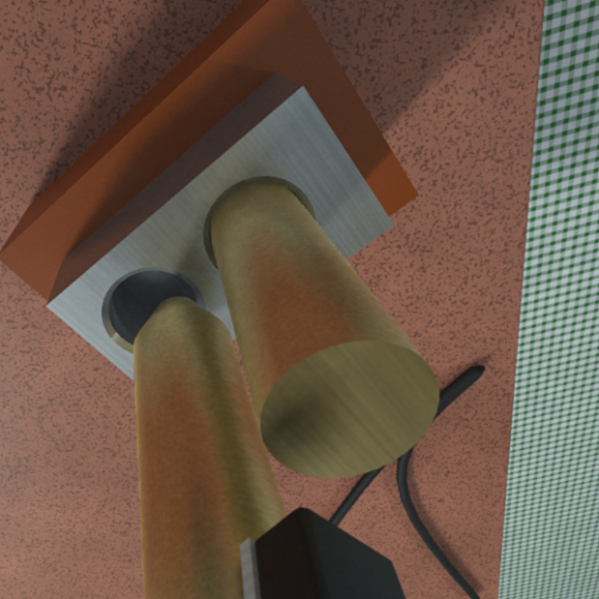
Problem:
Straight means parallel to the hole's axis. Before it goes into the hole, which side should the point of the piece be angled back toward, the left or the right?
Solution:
It should be angled back toward the right.

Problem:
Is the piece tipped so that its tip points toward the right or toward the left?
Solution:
Its tip points toward the left.

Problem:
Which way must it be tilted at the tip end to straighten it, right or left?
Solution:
right

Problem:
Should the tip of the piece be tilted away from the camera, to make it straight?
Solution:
Yes

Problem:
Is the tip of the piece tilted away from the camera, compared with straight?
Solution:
No

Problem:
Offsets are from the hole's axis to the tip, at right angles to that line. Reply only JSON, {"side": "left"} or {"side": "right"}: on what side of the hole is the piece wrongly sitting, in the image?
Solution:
{"side": "right"}
